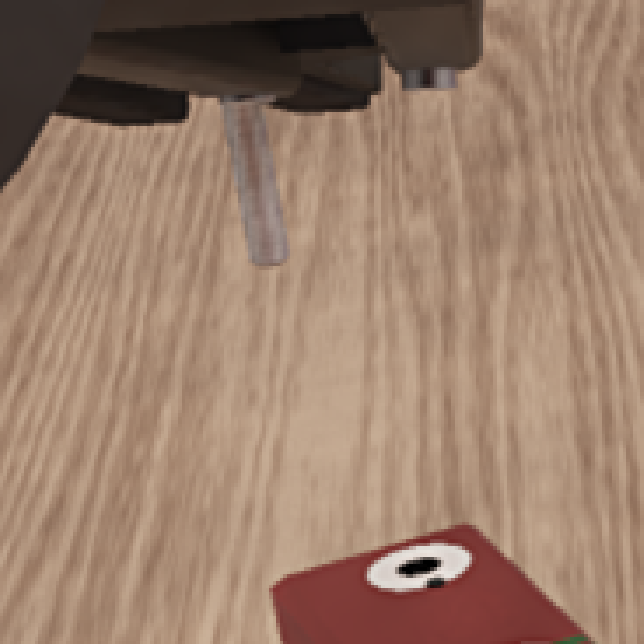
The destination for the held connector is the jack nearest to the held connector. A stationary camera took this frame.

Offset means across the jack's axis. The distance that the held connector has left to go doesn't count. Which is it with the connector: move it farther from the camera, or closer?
Move it closer to the camera, 5.3 mm.
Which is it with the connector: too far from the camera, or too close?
Too far from the camera, 5.3 mm.
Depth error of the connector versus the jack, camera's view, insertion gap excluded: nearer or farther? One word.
farther
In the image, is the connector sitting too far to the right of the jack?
No
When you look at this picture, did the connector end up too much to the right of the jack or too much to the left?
left
